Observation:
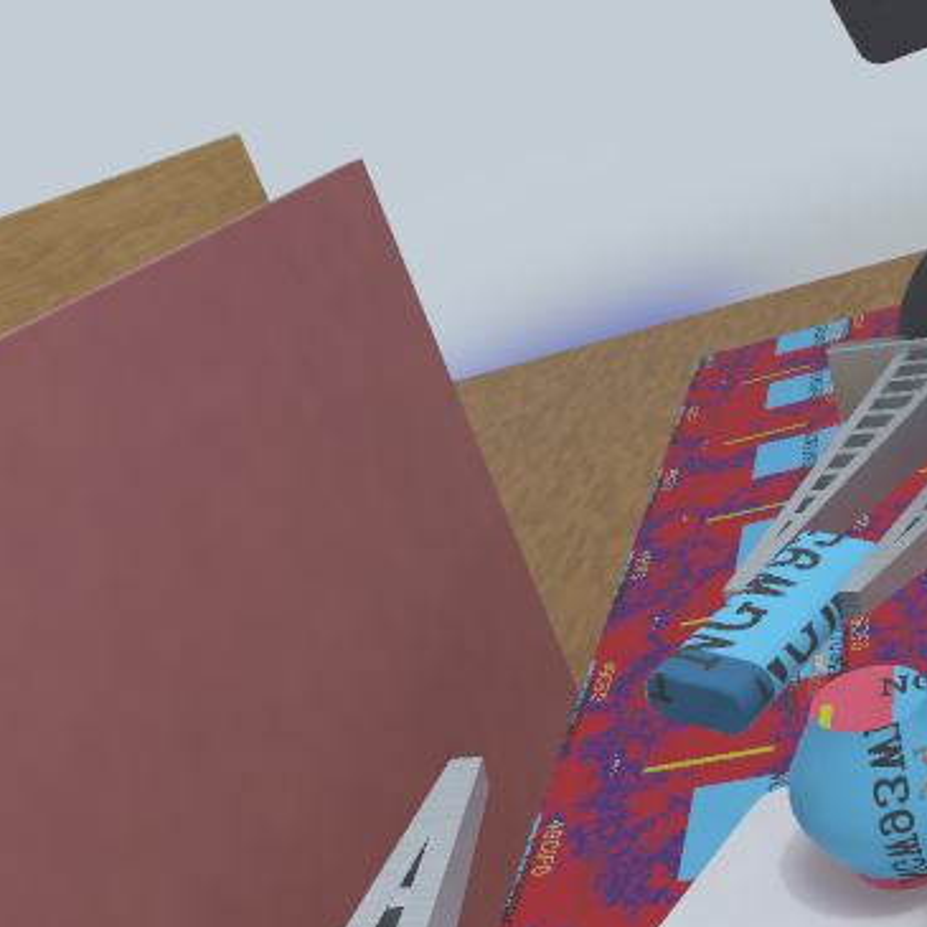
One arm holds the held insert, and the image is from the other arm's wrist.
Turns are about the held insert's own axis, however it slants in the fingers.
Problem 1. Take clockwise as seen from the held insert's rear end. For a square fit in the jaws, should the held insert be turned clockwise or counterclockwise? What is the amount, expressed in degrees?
clockwise, 11°
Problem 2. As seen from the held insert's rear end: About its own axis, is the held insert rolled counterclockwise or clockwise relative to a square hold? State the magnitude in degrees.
counterclockwise, 11°
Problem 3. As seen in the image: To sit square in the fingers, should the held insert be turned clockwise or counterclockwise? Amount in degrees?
counterclockwise, 11°
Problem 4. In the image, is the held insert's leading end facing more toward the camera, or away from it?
toward
